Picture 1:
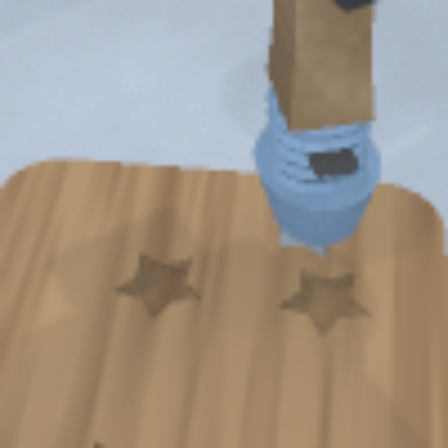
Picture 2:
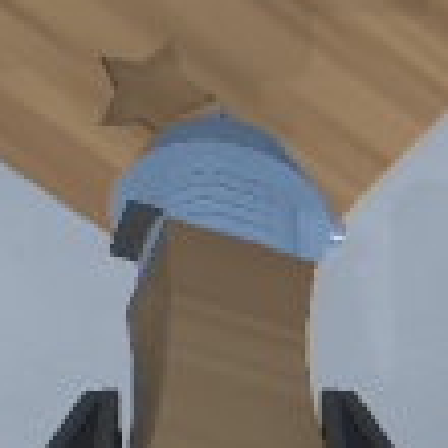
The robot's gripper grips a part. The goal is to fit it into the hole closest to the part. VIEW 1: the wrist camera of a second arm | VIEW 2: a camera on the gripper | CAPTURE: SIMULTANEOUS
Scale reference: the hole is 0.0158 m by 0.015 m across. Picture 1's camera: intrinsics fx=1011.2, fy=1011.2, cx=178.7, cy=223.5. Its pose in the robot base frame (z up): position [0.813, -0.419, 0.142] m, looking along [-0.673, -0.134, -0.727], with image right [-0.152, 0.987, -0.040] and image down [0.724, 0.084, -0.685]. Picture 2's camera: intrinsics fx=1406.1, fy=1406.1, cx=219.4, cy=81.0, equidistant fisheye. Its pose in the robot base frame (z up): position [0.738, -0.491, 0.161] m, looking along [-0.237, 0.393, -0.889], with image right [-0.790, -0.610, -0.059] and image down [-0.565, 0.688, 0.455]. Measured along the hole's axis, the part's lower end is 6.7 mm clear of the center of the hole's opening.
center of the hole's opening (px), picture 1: [325, 299]
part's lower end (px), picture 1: [314, 232]
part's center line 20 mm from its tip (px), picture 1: [317, 141]
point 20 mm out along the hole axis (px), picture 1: [333, 218]
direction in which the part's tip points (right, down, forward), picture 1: [0.07, 0.72, 0.69]
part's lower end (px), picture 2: [219, 146]
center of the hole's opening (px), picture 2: [152, 94]
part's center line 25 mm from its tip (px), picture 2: [219, 264]
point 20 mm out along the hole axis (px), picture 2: [134, 177]
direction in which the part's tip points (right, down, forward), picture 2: [0.00, -0.46, 0.89]
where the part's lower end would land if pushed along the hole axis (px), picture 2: [222, 119]
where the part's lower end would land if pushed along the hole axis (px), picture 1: [312, 258]
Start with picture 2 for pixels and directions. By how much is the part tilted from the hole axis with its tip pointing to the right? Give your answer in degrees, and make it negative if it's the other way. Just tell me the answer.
-3.3
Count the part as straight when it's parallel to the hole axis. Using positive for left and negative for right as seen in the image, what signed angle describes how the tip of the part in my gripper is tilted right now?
3.3°
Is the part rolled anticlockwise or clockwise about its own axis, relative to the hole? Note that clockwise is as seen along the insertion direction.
anticlockwise
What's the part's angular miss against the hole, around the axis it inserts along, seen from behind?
17.3 degrees counterclockwise
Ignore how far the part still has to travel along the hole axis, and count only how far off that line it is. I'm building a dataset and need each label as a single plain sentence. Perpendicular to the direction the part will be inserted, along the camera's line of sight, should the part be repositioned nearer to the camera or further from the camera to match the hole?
It should be repositioned nearer to the camera.
